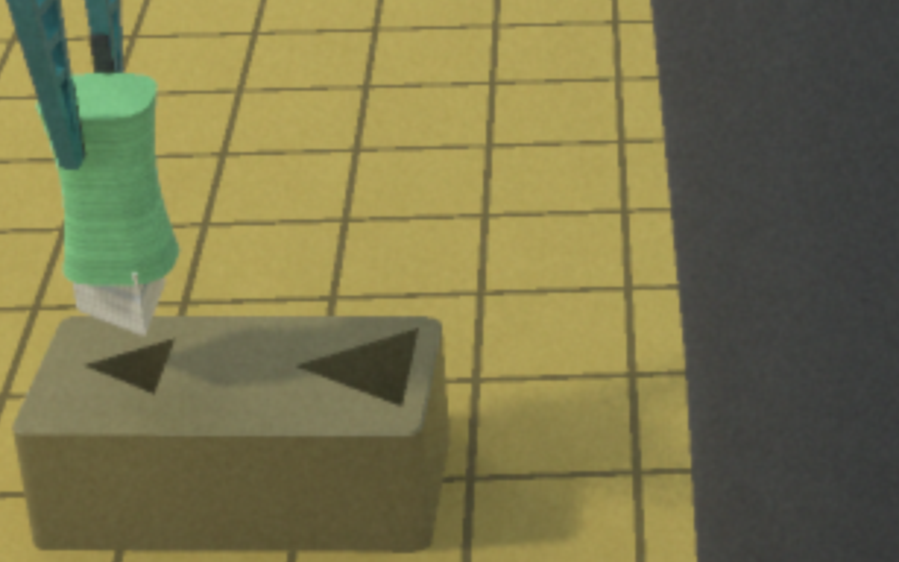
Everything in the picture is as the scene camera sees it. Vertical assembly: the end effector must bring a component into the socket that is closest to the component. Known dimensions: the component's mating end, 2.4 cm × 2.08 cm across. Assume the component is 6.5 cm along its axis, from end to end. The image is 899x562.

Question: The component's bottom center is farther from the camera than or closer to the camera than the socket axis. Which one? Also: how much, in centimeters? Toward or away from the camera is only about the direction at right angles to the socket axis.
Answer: 0.00 cm
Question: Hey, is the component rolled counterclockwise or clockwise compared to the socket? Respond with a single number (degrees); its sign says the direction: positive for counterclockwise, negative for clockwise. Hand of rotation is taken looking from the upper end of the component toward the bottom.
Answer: 0
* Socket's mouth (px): [137, 365]
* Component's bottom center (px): [129, 311]
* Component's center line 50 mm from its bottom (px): [104, 146]
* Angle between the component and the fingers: 0°
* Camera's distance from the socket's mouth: 63.1 cm
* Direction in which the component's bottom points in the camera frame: [0.02, 0.89, 0.46]
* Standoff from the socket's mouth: 1.73 cm
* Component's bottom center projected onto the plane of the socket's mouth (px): [137, 365]
